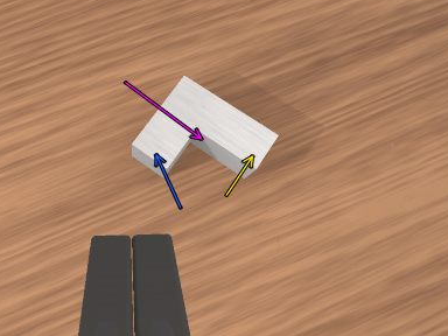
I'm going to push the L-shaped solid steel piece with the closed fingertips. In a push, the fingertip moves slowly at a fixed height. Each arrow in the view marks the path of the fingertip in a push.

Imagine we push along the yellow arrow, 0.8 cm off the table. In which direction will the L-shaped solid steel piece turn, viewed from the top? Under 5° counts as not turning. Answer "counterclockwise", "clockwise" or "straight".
counterclockwise
